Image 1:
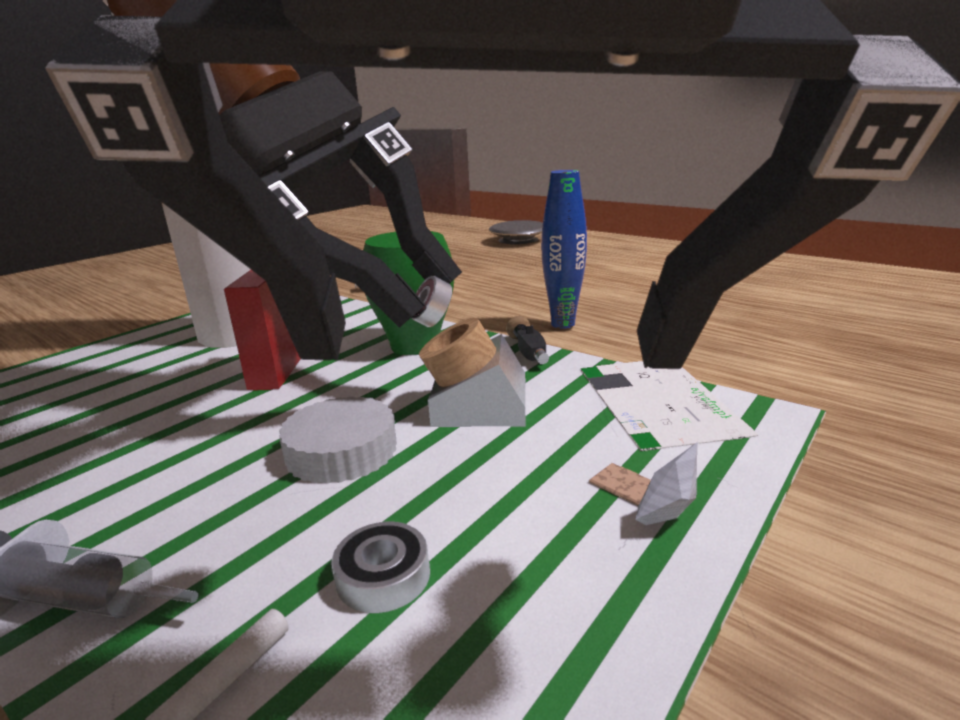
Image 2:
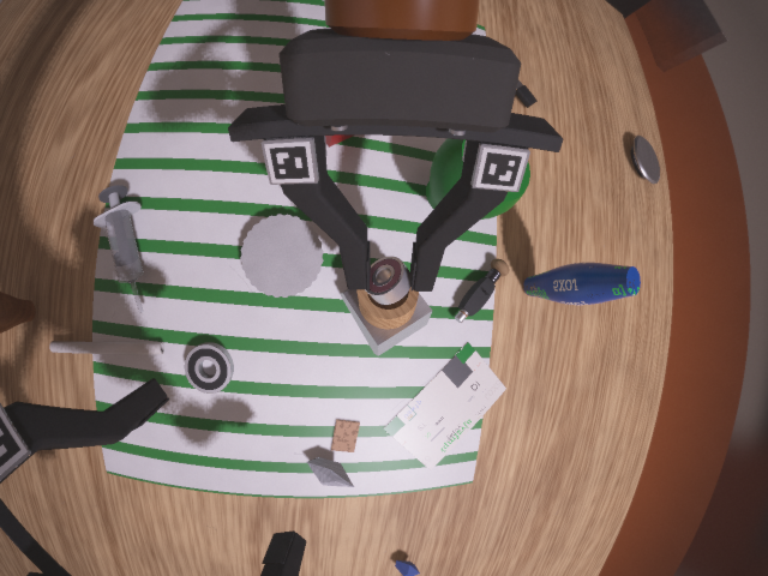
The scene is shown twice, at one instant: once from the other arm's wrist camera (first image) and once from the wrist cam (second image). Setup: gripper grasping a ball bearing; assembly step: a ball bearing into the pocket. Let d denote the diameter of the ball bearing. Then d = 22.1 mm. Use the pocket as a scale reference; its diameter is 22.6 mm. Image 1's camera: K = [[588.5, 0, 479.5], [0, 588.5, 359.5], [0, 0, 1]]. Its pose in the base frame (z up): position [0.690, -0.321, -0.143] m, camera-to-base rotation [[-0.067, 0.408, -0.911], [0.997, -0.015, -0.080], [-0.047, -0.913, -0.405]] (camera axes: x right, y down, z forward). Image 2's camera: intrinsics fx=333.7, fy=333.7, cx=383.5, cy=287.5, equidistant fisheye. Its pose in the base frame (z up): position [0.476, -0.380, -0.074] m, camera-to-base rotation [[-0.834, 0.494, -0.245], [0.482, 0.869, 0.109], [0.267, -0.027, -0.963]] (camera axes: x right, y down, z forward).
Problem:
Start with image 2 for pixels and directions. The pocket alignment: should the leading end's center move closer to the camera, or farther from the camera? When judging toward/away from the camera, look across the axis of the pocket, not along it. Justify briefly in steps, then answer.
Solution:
Image 2: leading end at [391, 284], pocket at [388, 290]
Image 1: leading end at [438, 305], pocket at [448, 337]
Let g be the gap along the axis, d the offset away from image 2's camera, and s the offset to the right in image 2
s ≈ 1.6 mm
In image 2 it looks 2.7 mm out along the axis: 0.42 g + 0.91 d - 0.01 s = 2.7
In image 1 it looks 15.1 mm out along the axis: 0.96 g + 0.21 d + 0.15 s = 15.1
Solving: g = 16.5 mm, d = -4.6 mm
Final answer: Farther
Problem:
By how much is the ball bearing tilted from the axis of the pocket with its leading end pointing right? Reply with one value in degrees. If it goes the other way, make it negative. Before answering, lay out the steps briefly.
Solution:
Leading end at [391, 284]
10 mm back along its center line: [381, 273]
If it were straight, that would be at [392, 275]
The difference has a component of 10.6 px left
At about 2.17 px/mm, that's 10.6 / 2.17 = 4.9 mm
Its rear end leans asin(4.9 / 10) = 29° that way, so its leading end points right
Final answer: +29
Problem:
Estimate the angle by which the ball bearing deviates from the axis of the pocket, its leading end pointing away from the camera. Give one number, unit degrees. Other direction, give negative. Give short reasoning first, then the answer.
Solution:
Leading end at [391, 284]
10 mm back along its center line: [381, 273]
If it were straight, that would be at [392, 275]
The difference has a component of 2.2 px farther from the camera
At about 1.92 px/mm, that's 2.2 / 1.92 = 1.1 mm
Its rear end leans asin(1.1 / 10) = 6° that way, so its leading end points closer to the camera
Final answer: -6
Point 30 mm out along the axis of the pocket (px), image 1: [414, 284]
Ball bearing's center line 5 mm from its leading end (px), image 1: [429, 300]
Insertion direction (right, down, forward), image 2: [-0.01, 0.43, 0.90]
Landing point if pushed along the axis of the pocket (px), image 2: [390, 298]
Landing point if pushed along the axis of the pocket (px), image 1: [456, 334]
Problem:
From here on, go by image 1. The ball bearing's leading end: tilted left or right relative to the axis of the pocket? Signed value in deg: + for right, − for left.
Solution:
+28
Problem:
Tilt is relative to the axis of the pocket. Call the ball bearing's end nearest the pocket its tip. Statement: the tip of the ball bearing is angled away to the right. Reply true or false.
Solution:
true
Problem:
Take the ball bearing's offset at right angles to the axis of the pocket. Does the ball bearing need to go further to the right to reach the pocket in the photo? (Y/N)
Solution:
N
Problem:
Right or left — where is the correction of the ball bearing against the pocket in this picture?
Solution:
Left
